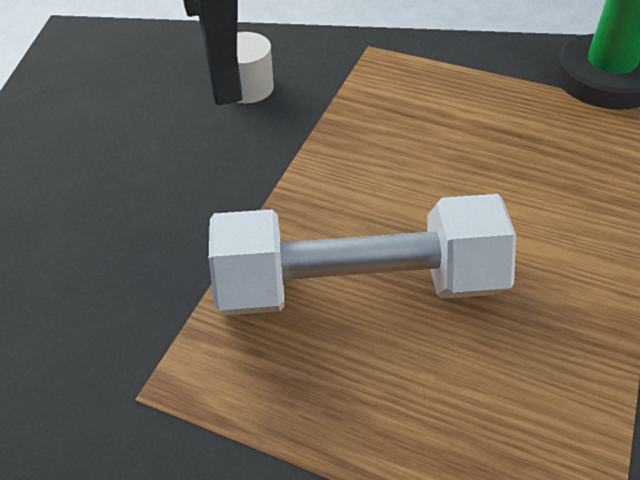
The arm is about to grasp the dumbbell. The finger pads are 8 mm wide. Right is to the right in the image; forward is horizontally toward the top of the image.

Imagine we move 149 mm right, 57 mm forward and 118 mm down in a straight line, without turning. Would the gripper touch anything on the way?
No.
